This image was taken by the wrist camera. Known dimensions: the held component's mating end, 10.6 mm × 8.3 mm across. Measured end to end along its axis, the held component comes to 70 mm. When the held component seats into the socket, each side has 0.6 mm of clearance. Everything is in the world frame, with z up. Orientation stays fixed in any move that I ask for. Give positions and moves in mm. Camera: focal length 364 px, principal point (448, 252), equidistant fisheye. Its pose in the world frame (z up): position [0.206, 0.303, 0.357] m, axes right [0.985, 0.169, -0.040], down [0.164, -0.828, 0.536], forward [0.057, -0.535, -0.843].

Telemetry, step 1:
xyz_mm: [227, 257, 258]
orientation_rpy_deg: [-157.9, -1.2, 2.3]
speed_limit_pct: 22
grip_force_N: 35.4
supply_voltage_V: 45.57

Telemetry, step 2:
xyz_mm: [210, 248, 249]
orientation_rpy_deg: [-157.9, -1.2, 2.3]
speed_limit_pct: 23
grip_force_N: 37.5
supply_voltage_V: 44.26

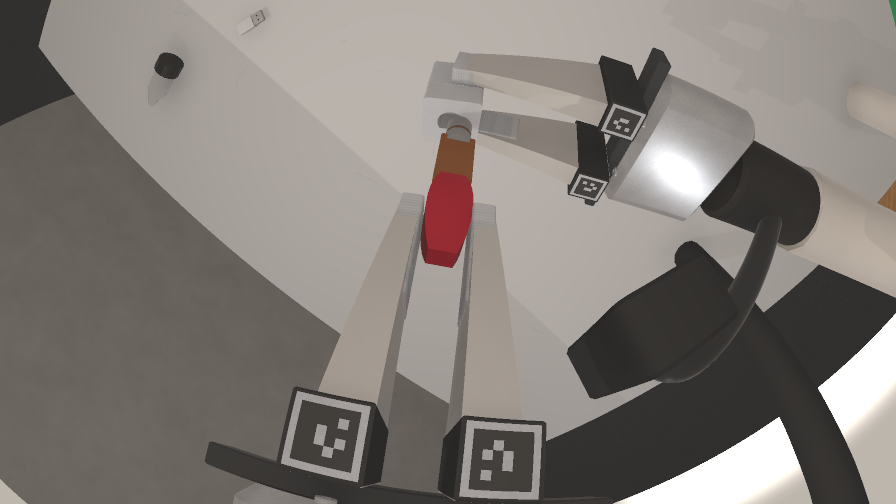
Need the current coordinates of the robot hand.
[210, 248, 249]
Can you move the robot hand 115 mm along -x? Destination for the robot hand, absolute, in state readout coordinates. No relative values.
[95, 248, 249]
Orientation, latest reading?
[-157.9, -1.2, 2.3]
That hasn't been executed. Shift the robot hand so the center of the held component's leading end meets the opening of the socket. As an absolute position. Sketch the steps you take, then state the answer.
Now at [210, 248, 249]
Move by [-4, 0, -3]
x: 210 - 4 = 206
y: 248 + 0 = 248
z: 249 - 3 = 246
So: [206, 248, 246]
